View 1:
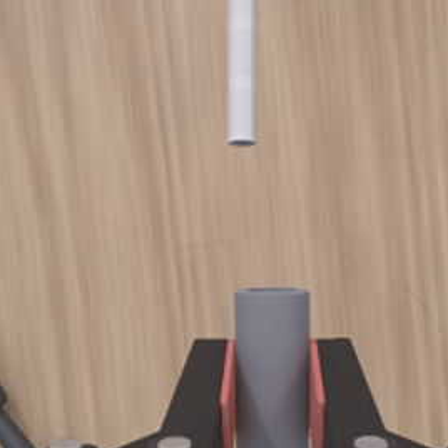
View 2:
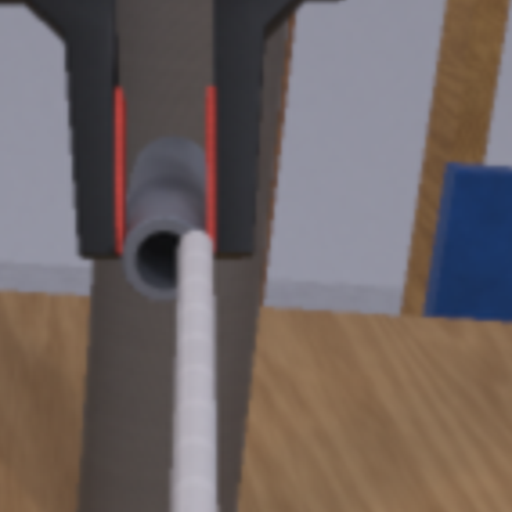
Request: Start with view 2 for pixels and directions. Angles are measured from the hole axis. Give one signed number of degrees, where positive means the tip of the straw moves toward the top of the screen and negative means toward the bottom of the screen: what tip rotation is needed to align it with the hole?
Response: -9
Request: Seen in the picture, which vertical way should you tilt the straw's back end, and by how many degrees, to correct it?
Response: Up, 9°
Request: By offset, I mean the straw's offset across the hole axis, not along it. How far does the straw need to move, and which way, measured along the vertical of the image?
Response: 7 mm toward the bottom
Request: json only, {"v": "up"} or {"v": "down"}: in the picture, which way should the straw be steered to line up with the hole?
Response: {"v": "down"}
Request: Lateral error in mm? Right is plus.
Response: 5 mm
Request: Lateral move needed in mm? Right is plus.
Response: -5 mm
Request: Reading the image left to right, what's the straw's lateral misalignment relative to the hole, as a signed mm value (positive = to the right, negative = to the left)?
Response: +5 mm
